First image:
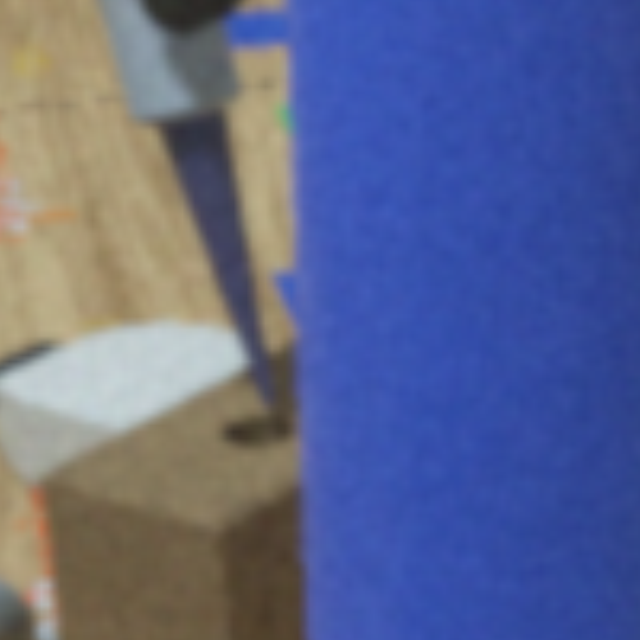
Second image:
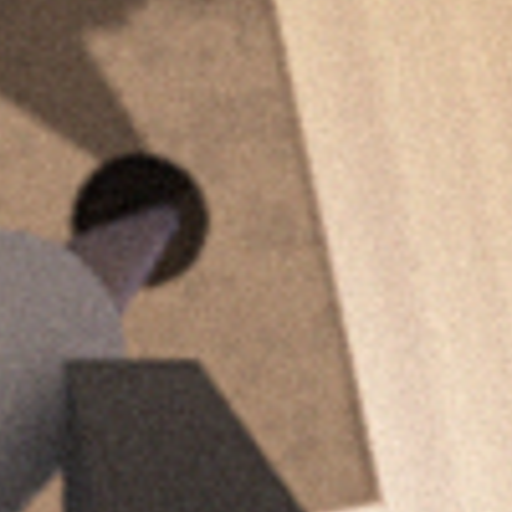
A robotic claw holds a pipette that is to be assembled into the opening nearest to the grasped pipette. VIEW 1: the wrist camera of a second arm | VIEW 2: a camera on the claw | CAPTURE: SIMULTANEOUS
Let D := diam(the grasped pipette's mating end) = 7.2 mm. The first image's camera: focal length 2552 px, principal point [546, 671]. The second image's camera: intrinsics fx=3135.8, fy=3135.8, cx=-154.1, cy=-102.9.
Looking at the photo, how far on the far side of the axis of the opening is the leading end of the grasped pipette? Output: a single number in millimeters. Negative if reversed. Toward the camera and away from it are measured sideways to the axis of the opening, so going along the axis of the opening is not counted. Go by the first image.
-0.5

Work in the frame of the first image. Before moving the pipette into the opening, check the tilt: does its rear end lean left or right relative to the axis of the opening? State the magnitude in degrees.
11.1 deg left

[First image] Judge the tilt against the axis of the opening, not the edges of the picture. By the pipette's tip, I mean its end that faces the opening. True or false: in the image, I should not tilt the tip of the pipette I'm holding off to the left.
False

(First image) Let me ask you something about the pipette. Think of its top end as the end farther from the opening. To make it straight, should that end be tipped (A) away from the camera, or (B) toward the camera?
B

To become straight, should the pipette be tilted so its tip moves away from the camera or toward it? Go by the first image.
It should be tilted so its tip moves away from the camera.
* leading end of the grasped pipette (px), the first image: [269, 404]
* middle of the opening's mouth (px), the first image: [258, 431]
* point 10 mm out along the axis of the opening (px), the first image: [252, 339]
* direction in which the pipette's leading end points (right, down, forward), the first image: [0.23, 0.92, 0.31]
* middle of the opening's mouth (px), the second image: [139, 221]
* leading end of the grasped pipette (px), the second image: [164, 219]
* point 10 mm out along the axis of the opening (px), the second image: [148, 255]
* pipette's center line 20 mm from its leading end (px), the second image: [67, 299]
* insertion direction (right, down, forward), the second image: [0.05, -0.08, 1.00]
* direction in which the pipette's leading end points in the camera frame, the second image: [0.33, -0.10, 0.94]
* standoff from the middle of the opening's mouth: 3.1 mm
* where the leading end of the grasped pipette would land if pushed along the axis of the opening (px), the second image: [161, 208]
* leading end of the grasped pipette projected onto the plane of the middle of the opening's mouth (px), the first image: [271, 433]
